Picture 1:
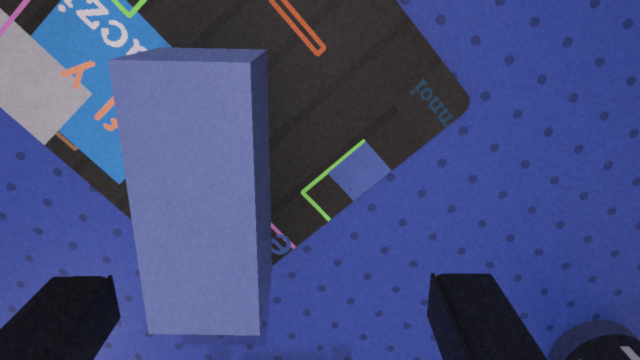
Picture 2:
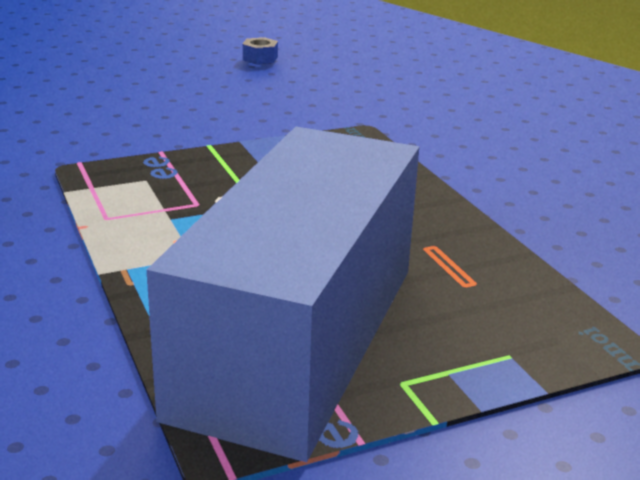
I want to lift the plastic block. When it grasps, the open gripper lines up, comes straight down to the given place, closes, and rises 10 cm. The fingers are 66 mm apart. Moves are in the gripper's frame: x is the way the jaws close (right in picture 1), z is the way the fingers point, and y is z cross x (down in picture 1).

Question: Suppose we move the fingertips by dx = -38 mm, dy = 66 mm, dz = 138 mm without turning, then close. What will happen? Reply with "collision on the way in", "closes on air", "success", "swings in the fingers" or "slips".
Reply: collision on the way in

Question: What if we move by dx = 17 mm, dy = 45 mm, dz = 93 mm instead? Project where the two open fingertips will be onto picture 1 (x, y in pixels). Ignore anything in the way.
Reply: (261, 253) and (409, 252)

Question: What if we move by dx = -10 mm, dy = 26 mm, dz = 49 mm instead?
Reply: (161, 274) and (358, 272)

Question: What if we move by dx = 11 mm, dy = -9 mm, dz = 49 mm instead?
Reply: (216, 175) and (430, 174)
